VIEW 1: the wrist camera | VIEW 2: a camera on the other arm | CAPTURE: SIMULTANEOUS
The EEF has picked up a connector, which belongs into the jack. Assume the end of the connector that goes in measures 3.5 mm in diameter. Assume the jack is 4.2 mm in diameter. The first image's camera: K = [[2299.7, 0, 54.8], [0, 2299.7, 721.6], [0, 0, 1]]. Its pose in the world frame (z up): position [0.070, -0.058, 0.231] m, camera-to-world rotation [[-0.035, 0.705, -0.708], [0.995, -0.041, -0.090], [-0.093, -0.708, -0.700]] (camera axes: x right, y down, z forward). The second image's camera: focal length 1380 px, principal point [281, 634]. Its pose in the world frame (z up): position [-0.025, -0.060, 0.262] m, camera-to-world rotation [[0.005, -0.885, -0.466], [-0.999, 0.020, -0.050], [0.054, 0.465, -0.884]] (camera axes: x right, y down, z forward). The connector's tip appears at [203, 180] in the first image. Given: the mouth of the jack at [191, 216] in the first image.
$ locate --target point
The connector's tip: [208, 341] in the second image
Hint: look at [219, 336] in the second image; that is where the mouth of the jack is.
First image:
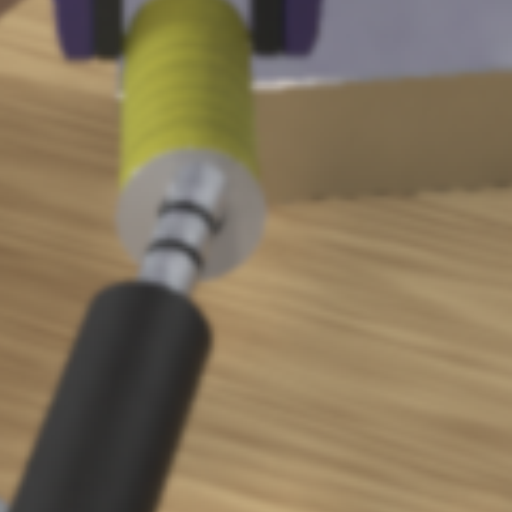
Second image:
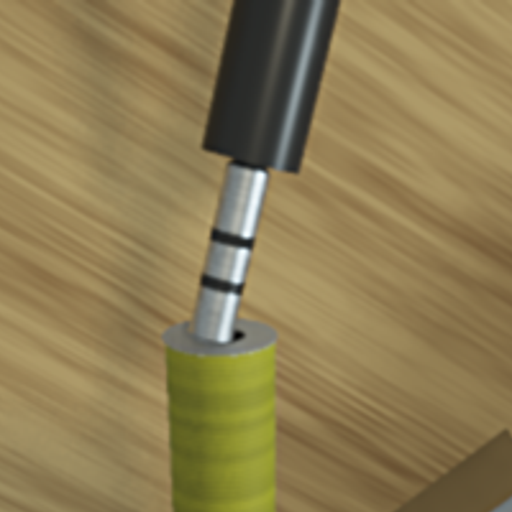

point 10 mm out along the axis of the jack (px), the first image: [193, 300]
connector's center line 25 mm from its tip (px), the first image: [101, 463]
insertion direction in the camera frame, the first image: [0.03, -0.66, 0.75]
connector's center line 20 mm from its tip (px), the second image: [268, 79]
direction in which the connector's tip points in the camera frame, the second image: [-0.24, 0.91, 0.34]
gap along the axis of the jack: 0.5 mm
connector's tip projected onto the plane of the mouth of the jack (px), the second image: [208, 347]
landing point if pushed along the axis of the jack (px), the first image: [203, 176]

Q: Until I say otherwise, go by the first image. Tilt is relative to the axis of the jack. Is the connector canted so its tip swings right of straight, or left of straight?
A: Right

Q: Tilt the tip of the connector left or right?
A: Left

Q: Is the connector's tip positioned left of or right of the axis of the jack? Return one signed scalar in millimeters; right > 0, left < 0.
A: 0.8

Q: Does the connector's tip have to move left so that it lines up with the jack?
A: yes

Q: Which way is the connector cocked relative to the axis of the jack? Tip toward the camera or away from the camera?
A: toward

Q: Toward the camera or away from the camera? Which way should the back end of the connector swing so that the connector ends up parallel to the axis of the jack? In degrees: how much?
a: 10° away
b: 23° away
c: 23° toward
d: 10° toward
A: d

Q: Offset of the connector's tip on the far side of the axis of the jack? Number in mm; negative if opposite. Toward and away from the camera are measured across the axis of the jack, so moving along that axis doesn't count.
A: -2.7

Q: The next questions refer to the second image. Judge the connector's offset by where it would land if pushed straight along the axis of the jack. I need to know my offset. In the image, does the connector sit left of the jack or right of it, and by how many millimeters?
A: Left of it, 0.9 mm

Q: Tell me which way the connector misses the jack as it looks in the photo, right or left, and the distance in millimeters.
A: Left, 0.9 millimeters
